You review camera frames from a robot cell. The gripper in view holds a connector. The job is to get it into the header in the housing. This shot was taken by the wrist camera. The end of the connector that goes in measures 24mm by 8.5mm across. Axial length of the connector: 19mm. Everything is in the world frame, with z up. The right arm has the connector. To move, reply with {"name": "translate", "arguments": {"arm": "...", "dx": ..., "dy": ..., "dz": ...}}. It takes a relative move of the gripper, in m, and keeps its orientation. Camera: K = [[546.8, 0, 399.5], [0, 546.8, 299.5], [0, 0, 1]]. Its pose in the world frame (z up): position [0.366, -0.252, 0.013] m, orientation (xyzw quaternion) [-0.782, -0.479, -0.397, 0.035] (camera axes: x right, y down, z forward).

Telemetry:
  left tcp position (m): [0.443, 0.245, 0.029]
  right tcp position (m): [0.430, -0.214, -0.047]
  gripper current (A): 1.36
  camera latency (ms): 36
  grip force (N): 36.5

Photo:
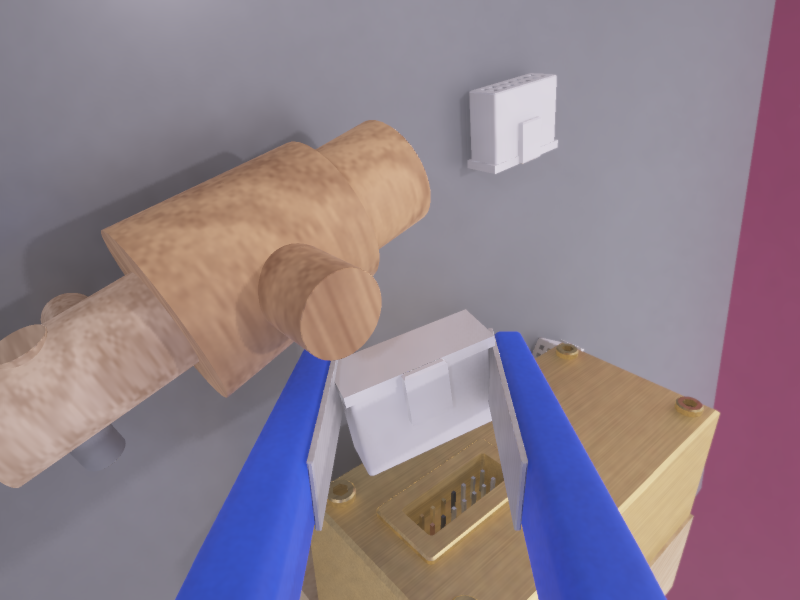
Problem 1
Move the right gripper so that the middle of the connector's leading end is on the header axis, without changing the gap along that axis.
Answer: {"name": "translate", "arguments": {"arm": "right", "dx": 0.003, "dy": 0.010, "dz": -0.001}}
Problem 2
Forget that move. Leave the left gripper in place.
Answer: {"name": "translate", "arguments": {"arm": "left", "dx": 0.000, "dy": 0.000, "dz": 0.000}}
